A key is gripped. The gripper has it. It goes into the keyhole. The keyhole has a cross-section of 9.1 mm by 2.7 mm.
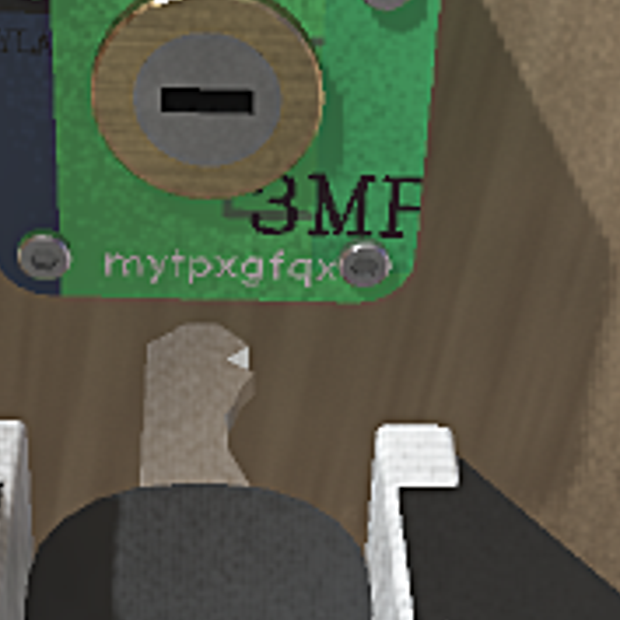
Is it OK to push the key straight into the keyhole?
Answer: Yes. It's lined up and straight, so push it straight in.
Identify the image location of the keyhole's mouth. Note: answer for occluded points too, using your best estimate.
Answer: (207, 100)
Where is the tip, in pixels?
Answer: (202, 334)
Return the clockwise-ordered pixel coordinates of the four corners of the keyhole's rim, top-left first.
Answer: (160, 86), (254, 90), (254, 114), (160, 111)
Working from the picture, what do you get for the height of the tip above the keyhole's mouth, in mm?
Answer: 41.0 mm
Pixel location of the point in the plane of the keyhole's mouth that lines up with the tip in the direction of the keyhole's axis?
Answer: (206, 102)
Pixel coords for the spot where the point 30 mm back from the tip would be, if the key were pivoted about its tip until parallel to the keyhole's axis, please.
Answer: (197, 586)
